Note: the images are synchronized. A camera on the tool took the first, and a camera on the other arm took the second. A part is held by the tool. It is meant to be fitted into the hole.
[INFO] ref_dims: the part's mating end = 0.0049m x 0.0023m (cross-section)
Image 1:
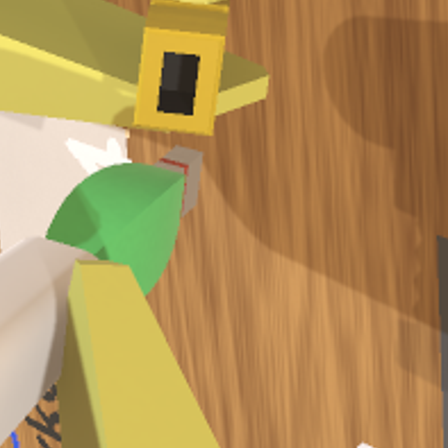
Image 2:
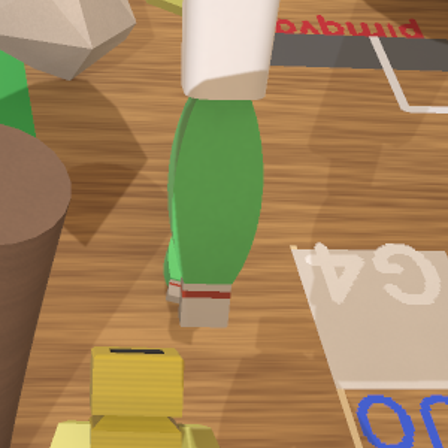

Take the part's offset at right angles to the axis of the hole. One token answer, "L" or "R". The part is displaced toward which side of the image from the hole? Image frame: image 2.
R
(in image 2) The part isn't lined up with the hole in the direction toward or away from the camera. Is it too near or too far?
Too far
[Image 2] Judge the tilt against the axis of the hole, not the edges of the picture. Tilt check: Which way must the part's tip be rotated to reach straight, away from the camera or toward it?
The tip must be rotated 19° toward the camera.
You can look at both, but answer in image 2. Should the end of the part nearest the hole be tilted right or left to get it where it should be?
right
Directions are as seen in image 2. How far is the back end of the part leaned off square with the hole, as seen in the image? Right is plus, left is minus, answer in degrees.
2°
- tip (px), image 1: [187, 174]
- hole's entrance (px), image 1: [178, 83]
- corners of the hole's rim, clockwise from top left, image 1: [163, 51], [200, 55], [192, 115], [156, 111]
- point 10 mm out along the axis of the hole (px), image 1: [170, 129]
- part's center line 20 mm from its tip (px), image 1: [86, 263]
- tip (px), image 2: [202, 322]
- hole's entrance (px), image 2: [136, 351]
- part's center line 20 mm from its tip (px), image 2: [218, 139]
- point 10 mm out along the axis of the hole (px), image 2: [139, 255]
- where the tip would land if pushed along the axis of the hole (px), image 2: [201, 350]
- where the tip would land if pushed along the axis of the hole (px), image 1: [189, 159]
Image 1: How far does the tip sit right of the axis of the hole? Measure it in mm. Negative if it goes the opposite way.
1.9
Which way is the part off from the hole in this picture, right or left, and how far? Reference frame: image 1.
Right, 1.9 mm
